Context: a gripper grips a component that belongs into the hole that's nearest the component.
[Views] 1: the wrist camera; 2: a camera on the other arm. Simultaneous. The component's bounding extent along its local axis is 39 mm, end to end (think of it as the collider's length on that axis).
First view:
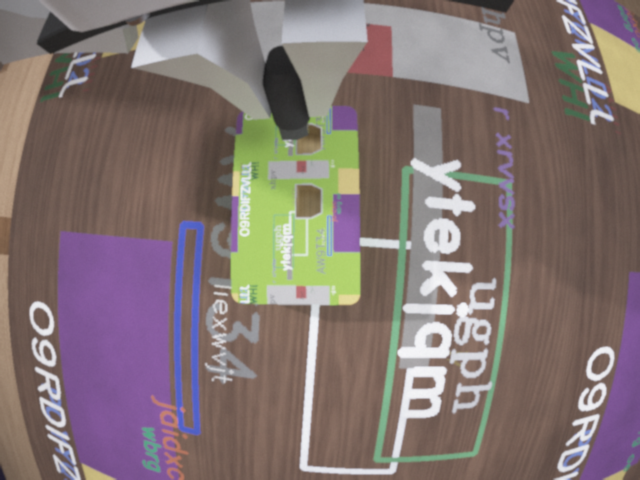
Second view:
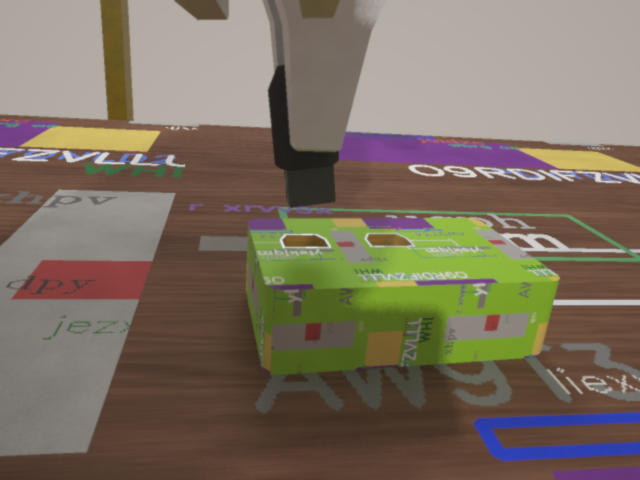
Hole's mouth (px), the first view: (309, 138)
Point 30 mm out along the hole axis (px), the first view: (303, 108)
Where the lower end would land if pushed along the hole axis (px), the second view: (306, 246)

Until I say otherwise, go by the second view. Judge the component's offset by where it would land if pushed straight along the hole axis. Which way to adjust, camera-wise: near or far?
Far.

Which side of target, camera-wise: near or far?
Near.
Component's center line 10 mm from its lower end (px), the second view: (307, 167)

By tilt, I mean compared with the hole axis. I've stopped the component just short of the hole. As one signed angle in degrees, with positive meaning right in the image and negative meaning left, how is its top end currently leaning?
-8°

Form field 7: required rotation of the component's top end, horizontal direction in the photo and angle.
Right, 8°
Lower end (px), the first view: (295, 125)
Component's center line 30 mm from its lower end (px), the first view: (285, 77)
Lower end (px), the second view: (309, 200)
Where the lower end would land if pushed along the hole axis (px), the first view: (299, 138)
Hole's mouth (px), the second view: (303, 241)
